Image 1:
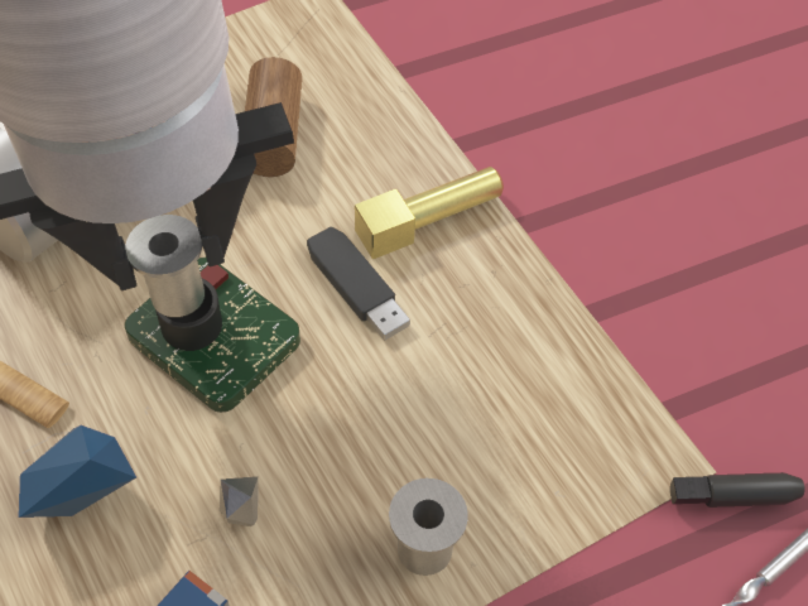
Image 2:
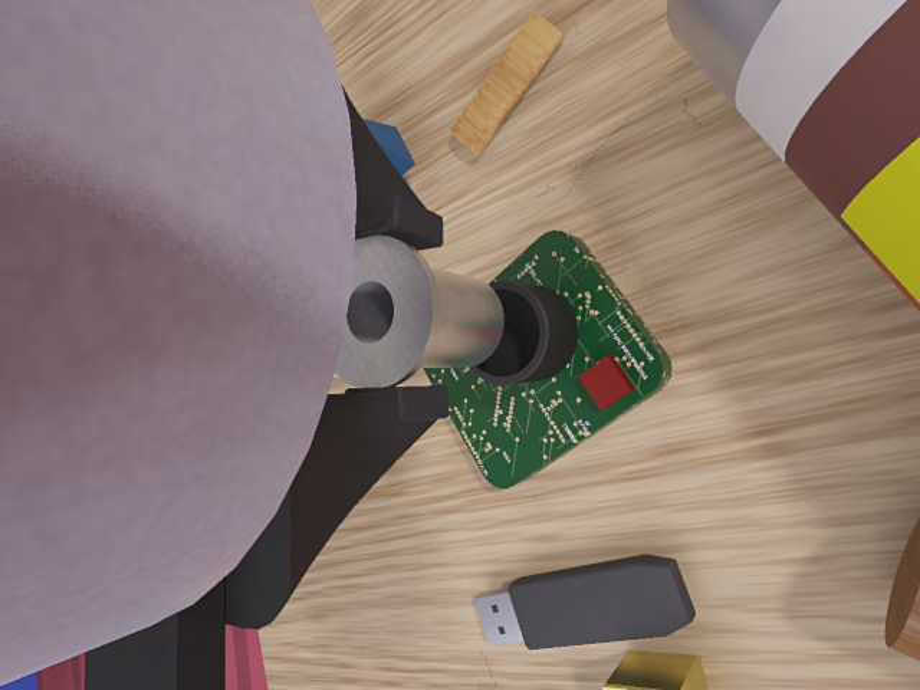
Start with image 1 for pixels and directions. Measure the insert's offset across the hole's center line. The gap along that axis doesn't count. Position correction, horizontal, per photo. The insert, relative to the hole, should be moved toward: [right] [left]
Right
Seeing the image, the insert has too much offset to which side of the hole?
The left
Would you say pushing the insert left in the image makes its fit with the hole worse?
Yes
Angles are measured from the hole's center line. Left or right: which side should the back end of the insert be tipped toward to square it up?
Right
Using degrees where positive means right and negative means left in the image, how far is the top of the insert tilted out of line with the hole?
-2°
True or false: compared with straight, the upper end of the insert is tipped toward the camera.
False
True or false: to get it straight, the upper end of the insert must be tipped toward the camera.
True
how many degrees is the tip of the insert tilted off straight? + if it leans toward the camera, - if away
+2°
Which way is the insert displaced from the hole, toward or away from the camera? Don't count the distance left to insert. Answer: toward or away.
toward
